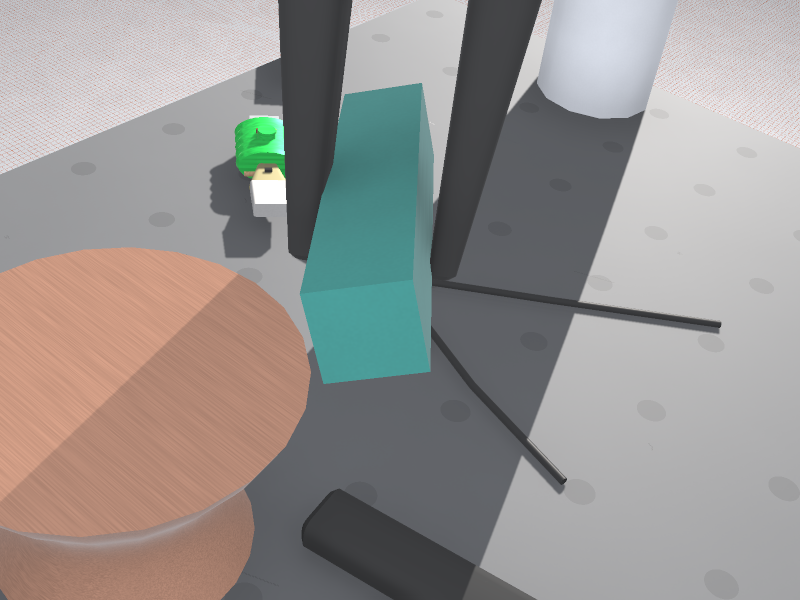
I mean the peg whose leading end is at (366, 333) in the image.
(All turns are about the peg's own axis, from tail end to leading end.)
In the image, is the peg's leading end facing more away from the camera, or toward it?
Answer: toward
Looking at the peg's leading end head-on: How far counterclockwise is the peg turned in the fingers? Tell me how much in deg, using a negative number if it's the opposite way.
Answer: 16
